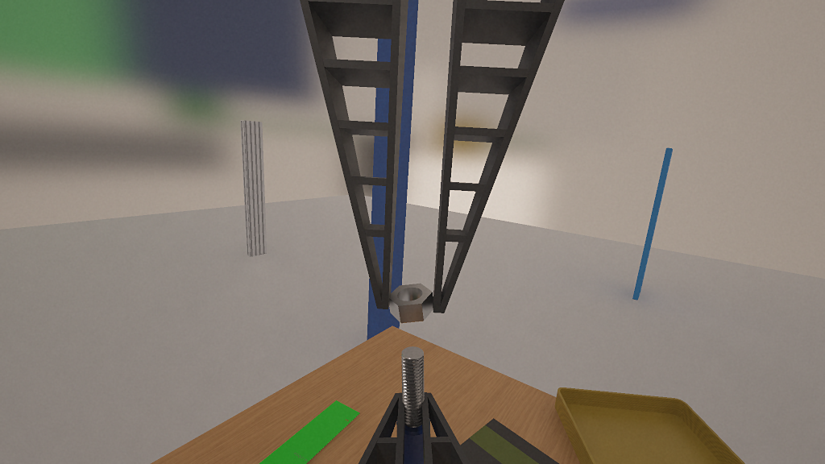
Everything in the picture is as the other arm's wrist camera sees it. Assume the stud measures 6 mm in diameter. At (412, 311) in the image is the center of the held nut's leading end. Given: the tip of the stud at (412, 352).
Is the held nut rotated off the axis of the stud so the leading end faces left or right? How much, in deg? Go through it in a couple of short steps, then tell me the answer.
Leading end at (412, 311)
10 mm back along its center line: (407, 276)
If it were straight, that would be at (411, 274)
The difference has a component of 4.4 px left
At about 4.11 px/mm, that's 4.4 / 4.11 = 1.1 mm
Its tail end leans asin(1.1 / 10) = 6° that way, so its leading end points right
Final answer: Right, 6°
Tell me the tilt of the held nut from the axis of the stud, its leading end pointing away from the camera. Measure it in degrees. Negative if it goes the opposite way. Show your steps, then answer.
Leading end at (412, 311)
10 mm back along its center line: (407, 276)
If it were straight, that would be at (411, 274)
The difference has a component of 1.8 px towards the camera
At about 1.47 px/mm, that's 1.8 / 1.47 = 1.2 mm
Its tail end leans asin(1.2 / 10) = 7° that way, so its leading end points away from the camera
Final answer: 7
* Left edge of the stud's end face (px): (401, 352)
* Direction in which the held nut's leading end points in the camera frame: [0.12, 0.93, 0.36]
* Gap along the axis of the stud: 11.6 mm
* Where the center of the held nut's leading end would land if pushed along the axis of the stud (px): (412, 352)
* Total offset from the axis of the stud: 0.1 mm
